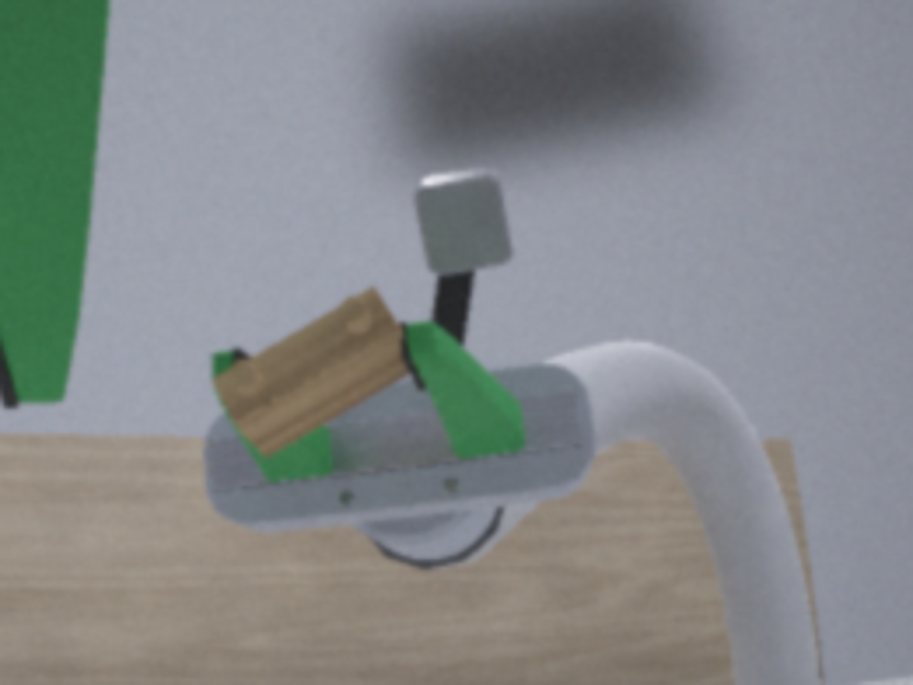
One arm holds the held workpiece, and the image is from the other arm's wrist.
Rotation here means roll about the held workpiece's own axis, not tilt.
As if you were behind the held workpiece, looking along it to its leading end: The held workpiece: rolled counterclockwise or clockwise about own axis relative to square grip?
Clockwise
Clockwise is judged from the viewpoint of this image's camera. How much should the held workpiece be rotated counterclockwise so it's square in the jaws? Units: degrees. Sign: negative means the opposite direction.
-25
